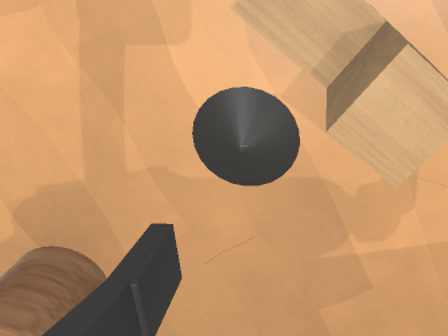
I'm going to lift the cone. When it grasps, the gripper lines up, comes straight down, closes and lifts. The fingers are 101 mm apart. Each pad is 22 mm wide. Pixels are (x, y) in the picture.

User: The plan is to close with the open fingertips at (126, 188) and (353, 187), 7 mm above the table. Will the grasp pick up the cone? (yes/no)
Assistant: no
